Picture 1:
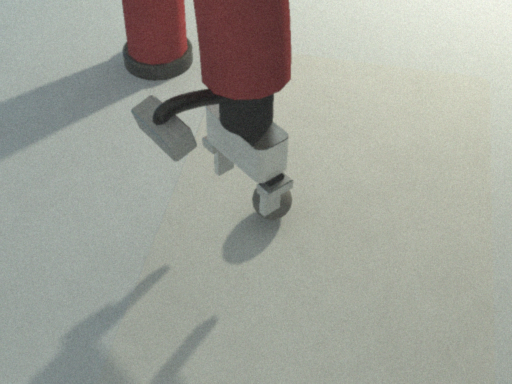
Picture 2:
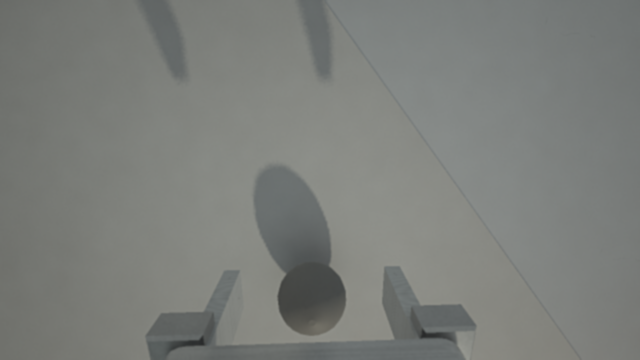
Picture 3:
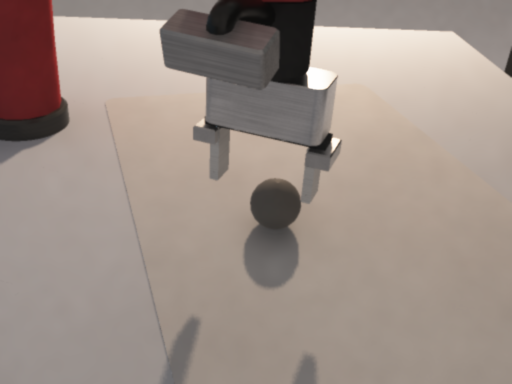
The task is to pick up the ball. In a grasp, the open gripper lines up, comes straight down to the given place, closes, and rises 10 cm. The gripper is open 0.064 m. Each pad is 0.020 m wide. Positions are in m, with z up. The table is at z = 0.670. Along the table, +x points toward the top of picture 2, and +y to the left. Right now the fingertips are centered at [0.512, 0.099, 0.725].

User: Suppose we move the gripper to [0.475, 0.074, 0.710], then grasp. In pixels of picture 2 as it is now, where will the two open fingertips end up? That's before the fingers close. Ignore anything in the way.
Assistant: [301, 328] and [418, 324]

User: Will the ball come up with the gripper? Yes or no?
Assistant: No

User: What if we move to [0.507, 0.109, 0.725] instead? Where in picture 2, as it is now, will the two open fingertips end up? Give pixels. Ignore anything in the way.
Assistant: [223, 297] and [361, 293]

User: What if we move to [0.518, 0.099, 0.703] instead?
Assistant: [252, 252] and [373, 249]

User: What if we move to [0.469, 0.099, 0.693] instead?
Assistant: [260, 315] and [365, 312]

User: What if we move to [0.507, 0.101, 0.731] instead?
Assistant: [237, 306] and [381, 302]

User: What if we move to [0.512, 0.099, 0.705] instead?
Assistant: [251, 263] and [373, 260]

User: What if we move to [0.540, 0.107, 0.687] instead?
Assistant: [240, 200] and [355, 198]

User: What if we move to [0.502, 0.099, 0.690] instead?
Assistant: [257, 263] and [366, 260]

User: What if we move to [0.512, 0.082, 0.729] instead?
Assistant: [280, 292] and [423, 288]
